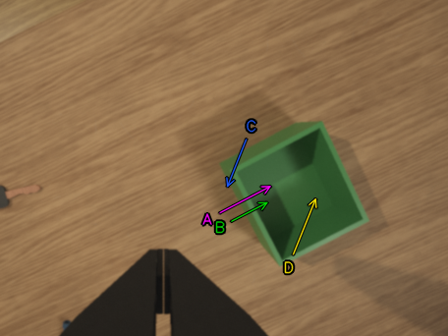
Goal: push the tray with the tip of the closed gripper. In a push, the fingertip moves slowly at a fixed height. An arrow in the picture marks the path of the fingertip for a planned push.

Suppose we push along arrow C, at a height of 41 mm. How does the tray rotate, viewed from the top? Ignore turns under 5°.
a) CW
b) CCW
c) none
b
